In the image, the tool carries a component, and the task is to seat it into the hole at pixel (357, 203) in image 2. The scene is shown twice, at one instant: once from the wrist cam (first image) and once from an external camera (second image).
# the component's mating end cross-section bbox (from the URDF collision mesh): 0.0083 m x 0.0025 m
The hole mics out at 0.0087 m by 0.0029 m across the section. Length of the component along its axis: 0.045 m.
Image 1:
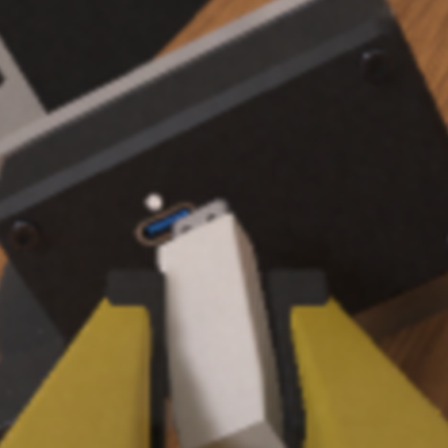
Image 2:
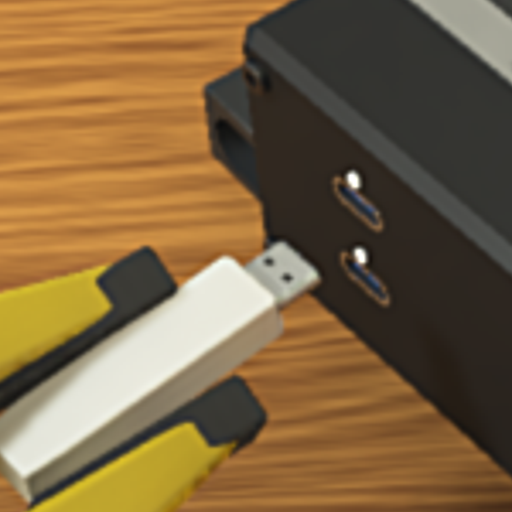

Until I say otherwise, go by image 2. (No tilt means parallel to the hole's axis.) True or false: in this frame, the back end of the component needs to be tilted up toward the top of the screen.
True

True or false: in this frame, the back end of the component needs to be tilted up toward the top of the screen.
True

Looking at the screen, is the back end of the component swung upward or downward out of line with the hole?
downward

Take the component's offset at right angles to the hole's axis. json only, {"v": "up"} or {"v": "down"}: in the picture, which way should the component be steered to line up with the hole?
{"v": "up"}

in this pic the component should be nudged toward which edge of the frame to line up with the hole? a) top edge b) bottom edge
a

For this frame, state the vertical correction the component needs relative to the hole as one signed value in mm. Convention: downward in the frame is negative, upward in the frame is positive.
+2.5 mm

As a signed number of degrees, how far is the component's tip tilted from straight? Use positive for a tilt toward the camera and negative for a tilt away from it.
+4.2°

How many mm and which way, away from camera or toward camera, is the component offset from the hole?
9.7 mm toward the camera.

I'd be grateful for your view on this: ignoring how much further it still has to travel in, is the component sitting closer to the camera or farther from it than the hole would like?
closer
